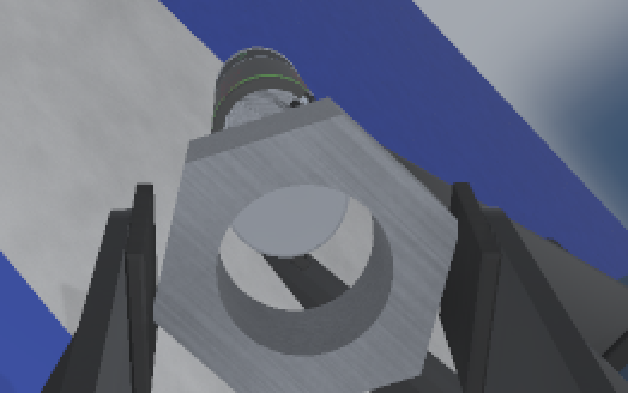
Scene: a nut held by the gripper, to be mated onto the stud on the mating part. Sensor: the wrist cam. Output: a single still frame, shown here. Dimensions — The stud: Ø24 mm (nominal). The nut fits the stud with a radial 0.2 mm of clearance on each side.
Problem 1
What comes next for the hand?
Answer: It's lined up and straight, so slide it straight on.
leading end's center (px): [295, 235]
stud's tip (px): [285, 197]
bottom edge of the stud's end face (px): [285, 254]
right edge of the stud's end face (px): [345, 197]
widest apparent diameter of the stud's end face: 119 px
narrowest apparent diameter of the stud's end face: 116 px
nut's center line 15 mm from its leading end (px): [302, 261]
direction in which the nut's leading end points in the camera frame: [-0.01, -0.19, 0.98]

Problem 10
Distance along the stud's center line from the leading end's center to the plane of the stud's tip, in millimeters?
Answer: Hard to tell from nearly end-on: probably 25 to 45 mm. A look from the side would settle it.
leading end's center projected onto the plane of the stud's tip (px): [285, 197]
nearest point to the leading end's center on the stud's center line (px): [295, 235]
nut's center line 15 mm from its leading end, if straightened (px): [302, 261]
